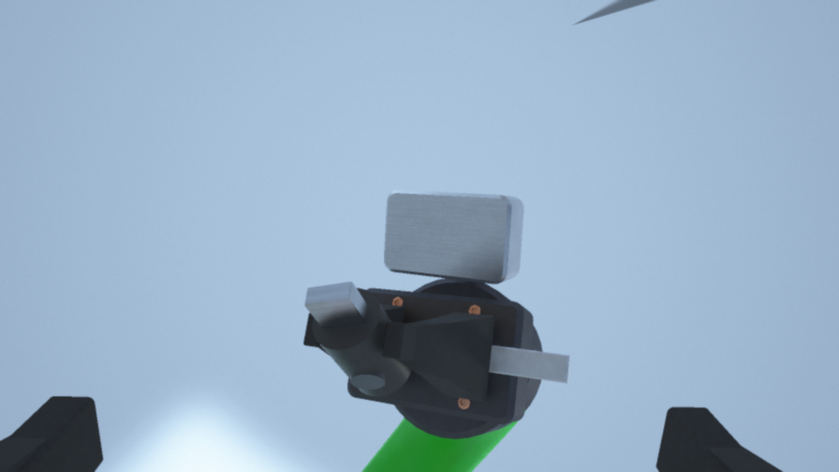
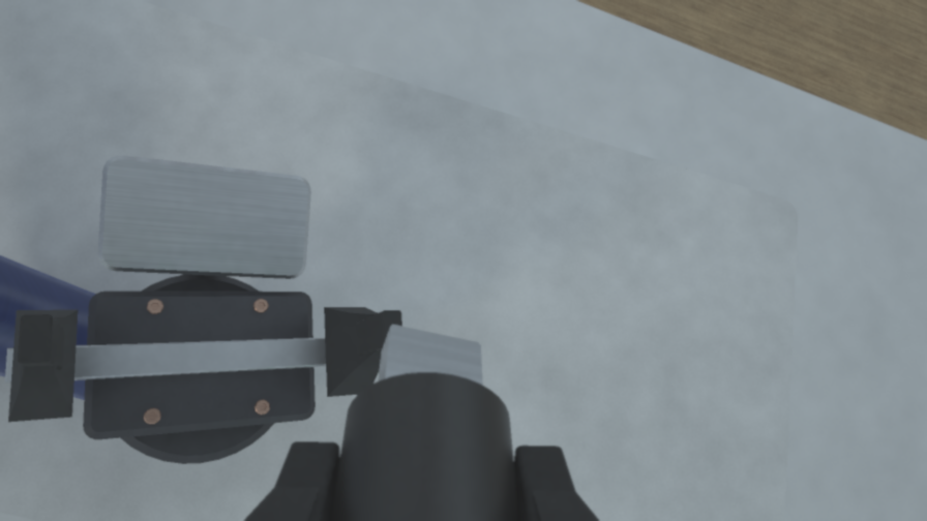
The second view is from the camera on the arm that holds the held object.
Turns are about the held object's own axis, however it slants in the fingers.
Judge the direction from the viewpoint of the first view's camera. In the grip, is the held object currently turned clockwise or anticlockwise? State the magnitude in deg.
15 deg anticlockwise
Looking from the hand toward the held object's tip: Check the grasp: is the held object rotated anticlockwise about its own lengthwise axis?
no
